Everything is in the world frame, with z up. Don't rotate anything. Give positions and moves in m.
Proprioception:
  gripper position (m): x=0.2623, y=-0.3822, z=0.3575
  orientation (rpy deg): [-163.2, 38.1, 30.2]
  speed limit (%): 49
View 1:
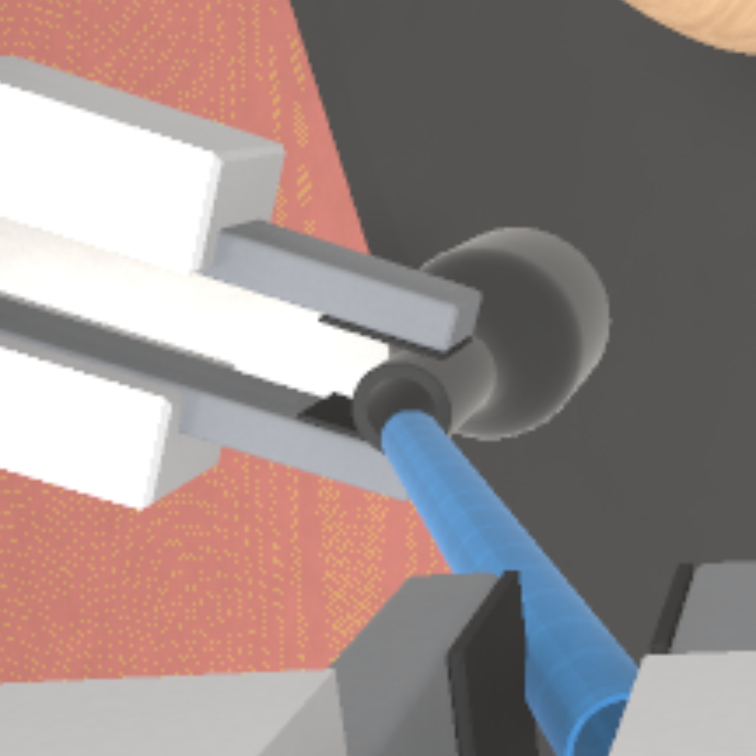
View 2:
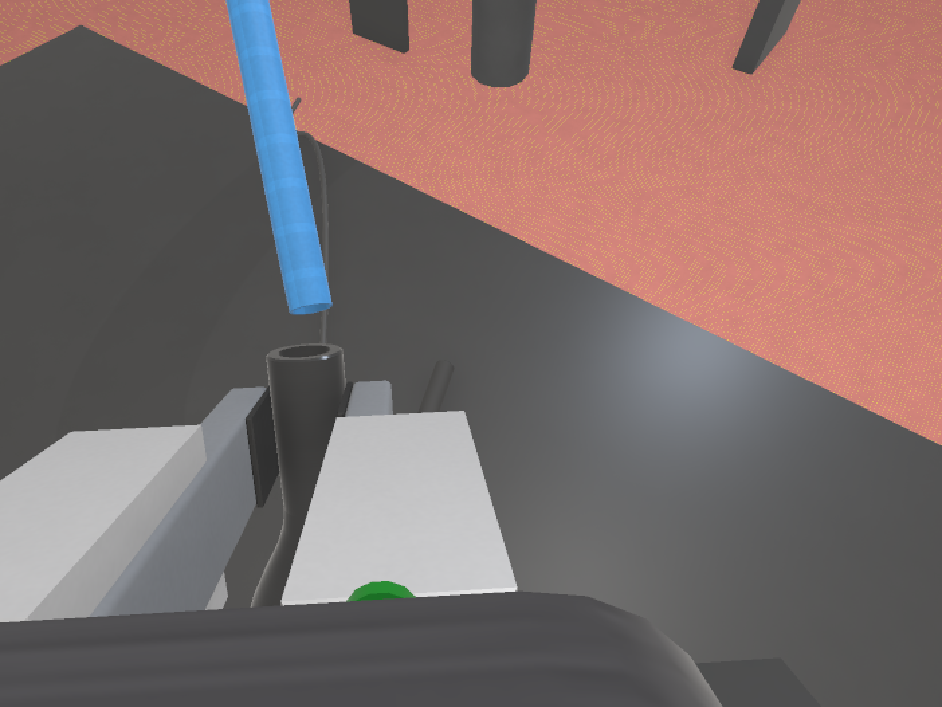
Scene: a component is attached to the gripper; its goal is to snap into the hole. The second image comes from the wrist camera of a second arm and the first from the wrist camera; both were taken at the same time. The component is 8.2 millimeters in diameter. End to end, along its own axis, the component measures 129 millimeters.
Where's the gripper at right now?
x=0.2623, y=-0.3822, z=0.3575
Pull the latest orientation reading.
[-163.2, 38.1, 30.2]
